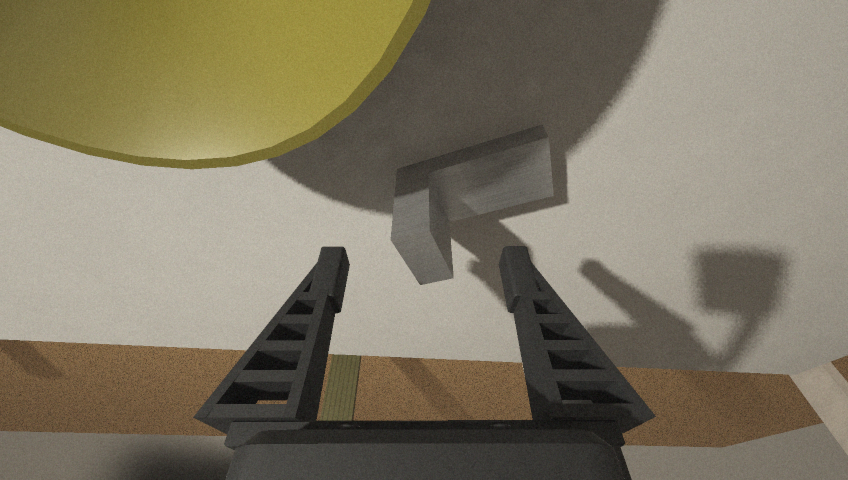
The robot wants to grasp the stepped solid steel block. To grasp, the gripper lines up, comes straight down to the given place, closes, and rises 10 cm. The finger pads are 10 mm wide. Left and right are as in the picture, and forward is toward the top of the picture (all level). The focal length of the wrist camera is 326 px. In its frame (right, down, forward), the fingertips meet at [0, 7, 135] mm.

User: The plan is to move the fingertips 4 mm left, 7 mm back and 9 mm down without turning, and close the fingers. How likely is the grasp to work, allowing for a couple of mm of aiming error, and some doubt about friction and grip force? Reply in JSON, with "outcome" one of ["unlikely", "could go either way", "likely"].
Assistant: {"outcome": "likely"}

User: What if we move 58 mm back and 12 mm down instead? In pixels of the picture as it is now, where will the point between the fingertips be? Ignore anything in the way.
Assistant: [424, 303]

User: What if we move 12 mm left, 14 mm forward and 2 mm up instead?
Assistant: [391, 236]

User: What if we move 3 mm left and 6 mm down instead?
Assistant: [416, 244]

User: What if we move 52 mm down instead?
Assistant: [424, 178]

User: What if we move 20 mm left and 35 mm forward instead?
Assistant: [364, 189]

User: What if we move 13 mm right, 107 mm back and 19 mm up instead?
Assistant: [445, 388]

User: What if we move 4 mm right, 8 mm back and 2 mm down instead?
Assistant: [433, 264]

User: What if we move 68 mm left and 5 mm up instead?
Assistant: [256, 265]
